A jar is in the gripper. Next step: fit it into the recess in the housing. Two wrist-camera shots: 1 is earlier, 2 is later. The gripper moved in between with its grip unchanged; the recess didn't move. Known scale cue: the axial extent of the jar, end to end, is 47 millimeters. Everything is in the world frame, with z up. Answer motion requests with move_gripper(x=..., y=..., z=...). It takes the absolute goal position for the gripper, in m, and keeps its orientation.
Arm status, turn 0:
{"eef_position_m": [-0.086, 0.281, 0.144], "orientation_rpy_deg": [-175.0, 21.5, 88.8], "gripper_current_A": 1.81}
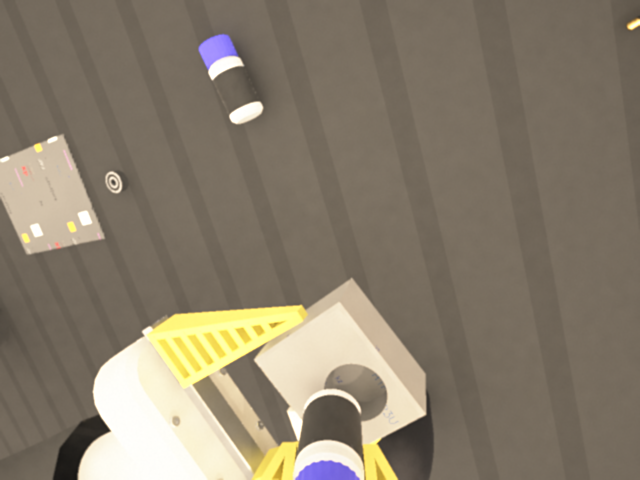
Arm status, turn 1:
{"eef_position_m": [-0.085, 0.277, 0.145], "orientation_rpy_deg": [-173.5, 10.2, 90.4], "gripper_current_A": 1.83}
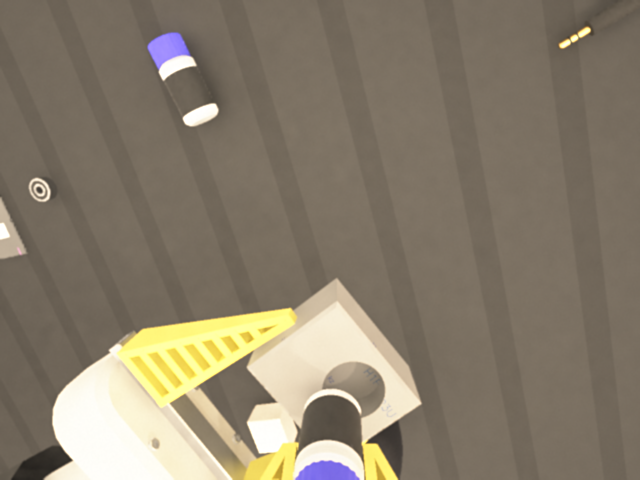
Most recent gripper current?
1.83 A
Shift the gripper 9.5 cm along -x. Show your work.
Now at [-0.085, 0.277, 0.145]
Move by [-0.095, 0.000, 0.000]
x: -0.085 - 0.095 = -0.180
y: 0.277 + 0.000 = 0.277
z: 0.145 + 0.000 = 0.145
So: move_gripper(x=-0.180, y=0.277, z=0.145)
